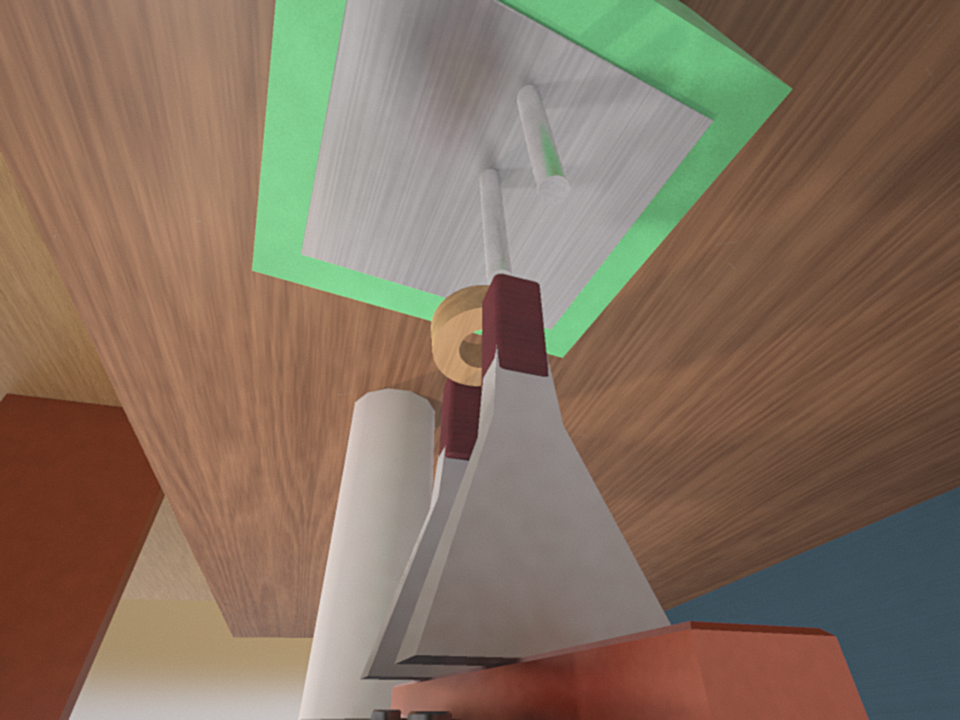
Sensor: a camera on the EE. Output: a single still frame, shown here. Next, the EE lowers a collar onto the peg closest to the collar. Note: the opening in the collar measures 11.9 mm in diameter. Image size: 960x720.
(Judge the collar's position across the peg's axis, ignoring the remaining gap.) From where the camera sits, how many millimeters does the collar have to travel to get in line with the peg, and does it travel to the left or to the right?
6.4 mm, to the right
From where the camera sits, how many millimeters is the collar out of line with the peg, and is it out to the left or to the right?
6.4 mm, to the left
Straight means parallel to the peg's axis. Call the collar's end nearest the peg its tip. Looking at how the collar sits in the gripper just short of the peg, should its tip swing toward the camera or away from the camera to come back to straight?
Its tip should swing 7.0° toward the camera.
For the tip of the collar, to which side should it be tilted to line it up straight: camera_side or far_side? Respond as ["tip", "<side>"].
["tip", "camera_side"]
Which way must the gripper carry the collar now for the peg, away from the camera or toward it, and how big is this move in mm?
Away from the camera, 2.8 mm.
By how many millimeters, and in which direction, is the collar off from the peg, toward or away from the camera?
2.8 mm toward the camera
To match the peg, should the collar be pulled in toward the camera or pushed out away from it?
Pushed out
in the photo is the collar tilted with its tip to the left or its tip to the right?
left
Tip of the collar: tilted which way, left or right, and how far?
5.3° to the left
